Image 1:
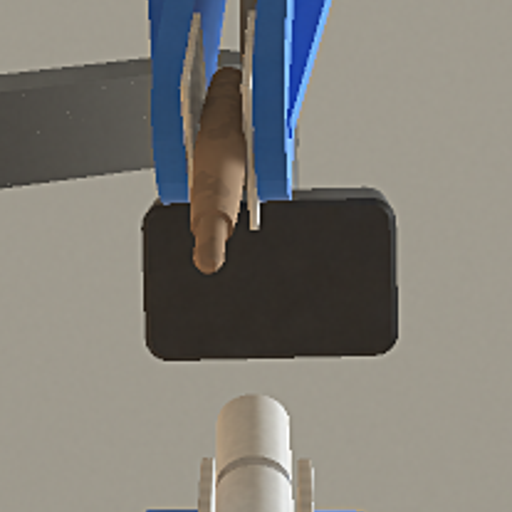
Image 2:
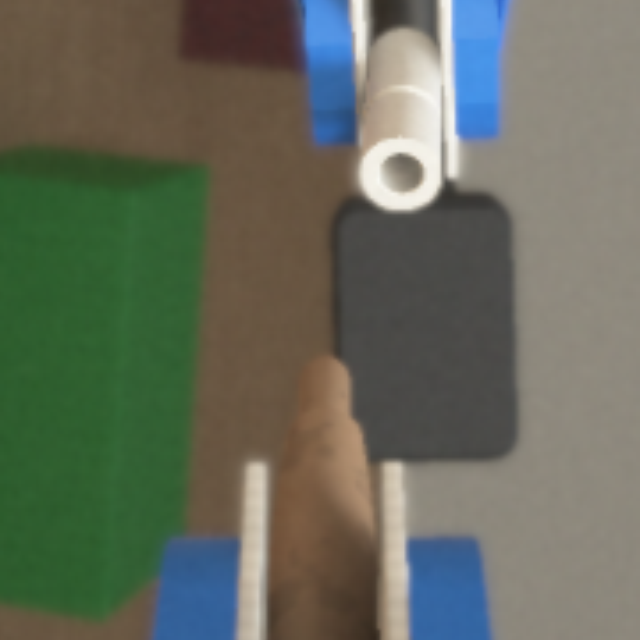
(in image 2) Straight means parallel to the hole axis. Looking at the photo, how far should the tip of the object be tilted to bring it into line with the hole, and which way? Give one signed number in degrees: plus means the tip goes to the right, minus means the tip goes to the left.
3°
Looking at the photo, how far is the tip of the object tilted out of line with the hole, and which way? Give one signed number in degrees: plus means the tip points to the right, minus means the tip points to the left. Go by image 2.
-3°
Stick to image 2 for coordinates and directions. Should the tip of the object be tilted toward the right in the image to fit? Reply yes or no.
yes
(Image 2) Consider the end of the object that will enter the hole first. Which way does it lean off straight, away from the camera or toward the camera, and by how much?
Toward the camera, 3°
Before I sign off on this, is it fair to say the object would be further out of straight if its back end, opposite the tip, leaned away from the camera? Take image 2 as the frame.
Yes
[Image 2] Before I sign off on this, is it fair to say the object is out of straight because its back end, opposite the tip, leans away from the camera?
Yes
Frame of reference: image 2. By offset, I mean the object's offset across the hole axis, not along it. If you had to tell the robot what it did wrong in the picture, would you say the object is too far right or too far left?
I'd say it's too far left.
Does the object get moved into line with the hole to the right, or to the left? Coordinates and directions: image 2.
right
